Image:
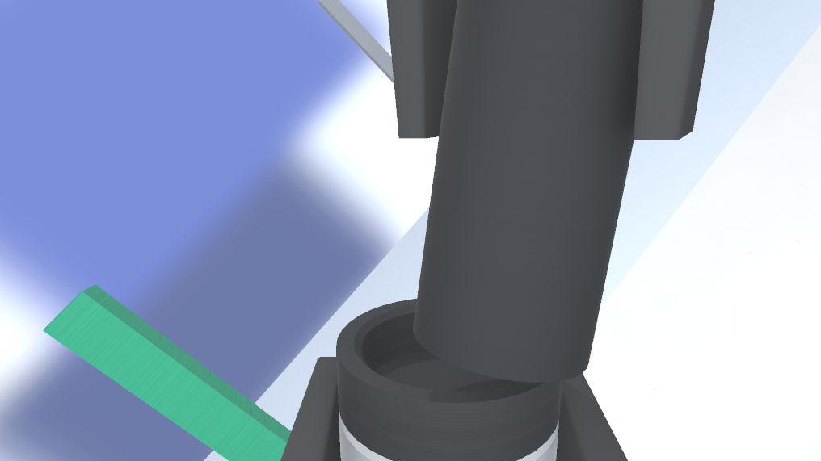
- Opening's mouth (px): [448, 338]
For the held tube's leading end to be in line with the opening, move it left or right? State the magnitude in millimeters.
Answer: Left, 8.7 mm
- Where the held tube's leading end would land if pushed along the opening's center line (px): [498, 354]
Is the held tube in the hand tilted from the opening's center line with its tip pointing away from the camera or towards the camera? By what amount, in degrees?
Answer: Towards, 4.7°
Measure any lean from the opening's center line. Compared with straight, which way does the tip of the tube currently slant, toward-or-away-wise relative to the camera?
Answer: Toward the camera
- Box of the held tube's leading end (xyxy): [413, 309, 588, 382]
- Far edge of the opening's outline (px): [453, 304]
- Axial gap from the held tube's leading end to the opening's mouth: 2.7 mm
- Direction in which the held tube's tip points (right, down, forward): [-0.13, 0.98, 0.18]
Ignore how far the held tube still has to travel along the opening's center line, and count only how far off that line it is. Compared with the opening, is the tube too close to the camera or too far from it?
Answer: Too close
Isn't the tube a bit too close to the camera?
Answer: Yes
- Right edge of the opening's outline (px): [537, 343]
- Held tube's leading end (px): [498, 340]
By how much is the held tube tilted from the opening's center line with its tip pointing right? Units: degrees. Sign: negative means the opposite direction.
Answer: -6.9
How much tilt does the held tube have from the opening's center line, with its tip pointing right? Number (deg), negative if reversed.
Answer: -6.9
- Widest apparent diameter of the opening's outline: 177 px
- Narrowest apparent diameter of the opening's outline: 81 px
